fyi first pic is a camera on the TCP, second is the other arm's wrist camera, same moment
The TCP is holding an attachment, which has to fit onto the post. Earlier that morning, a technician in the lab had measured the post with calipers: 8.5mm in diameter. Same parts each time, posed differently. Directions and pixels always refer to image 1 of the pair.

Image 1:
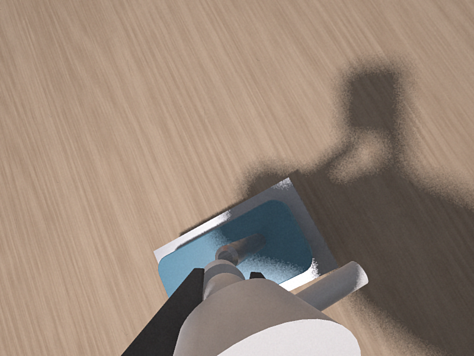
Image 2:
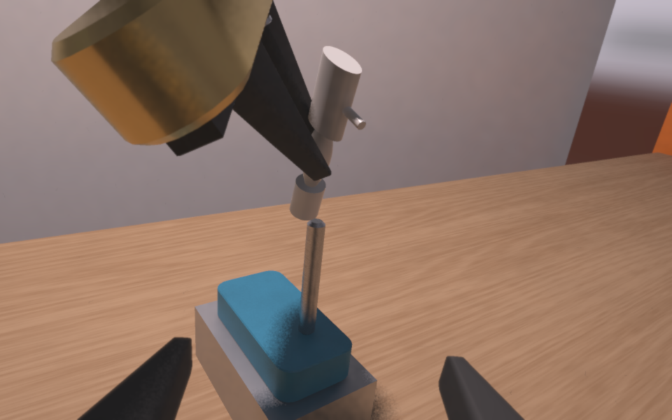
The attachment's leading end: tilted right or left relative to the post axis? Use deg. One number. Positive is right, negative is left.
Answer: -21
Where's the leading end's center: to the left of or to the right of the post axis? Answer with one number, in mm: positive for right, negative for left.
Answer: 0
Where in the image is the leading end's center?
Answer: [220, 280]
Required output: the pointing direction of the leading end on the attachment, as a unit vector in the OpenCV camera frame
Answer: [-0.10, 0.20, 0.97]

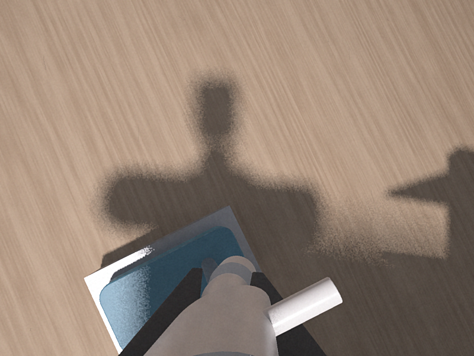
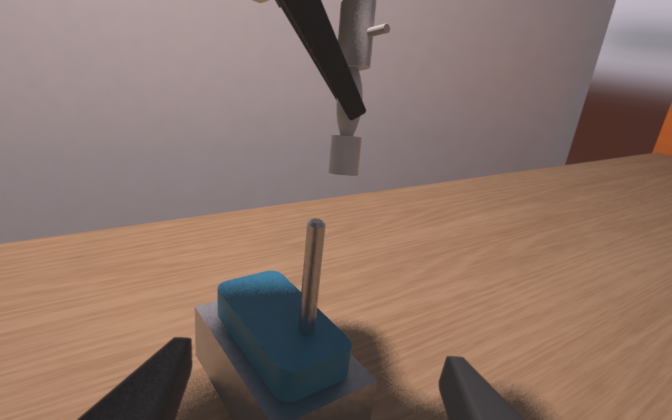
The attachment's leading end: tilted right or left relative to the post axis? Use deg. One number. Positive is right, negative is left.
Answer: +14
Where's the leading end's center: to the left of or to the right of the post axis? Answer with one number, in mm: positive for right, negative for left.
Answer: +2
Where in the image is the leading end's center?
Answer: [236, 276]
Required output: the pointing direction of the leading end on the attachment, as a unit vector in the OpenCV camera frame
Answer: [0.07, 0.15, 0.99]

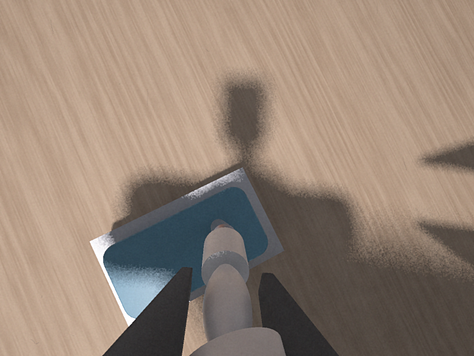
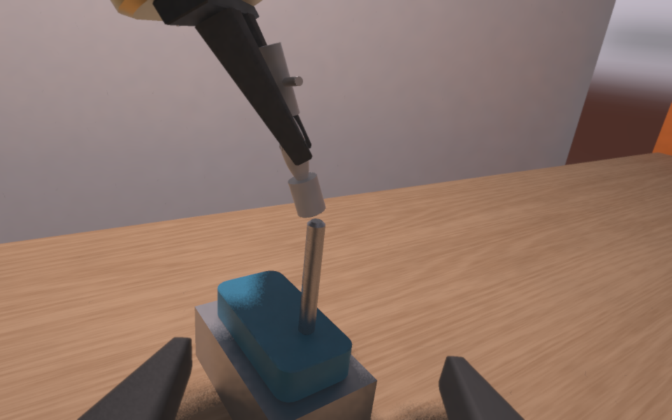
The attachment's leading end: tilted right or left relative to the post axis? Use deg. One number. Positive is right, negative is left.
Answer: +1
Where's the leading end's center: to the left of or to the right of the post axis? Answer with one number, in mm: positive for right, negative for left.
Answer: 0
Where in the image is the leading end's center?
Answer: [224, 245]
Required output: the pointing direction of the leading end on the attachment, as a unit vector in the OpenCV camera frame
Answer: [-0.07, -0.23, 0.97]

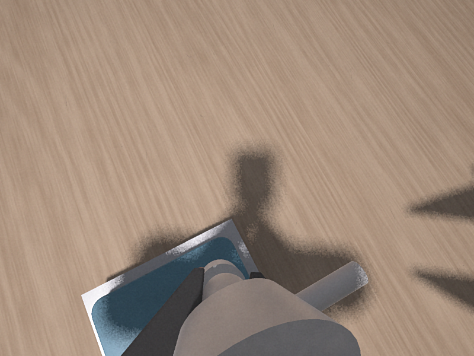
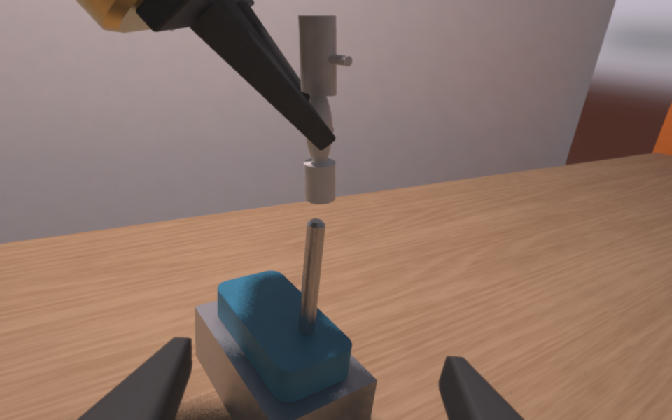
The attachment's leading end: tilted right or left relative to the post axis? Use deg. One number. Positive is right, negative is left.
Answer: -2
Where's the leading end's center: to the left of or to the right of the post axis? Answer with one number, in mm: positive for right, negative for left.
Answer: +7
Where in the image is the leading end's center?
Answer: [220, 280]
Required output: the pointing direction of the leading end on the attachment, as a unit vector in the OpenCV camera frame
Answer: [-0.10, 0.20, 0.97]

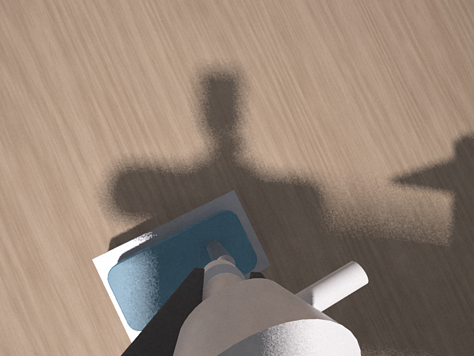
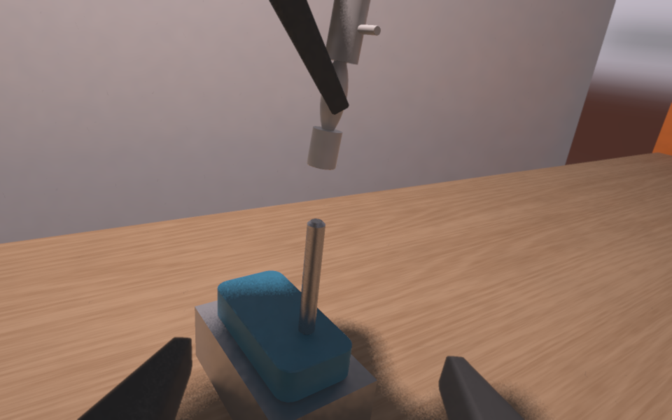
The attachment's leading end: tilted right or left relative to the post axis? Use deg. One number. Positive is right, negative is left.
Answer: +3
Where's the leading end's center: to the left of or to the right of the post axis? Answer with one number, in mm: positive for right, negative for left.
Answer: -5
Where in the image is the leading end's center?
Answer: [220, 280]
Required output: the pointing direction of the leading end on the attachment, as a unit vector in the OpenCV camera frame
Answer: [-0.10, 0.20, 0.97]
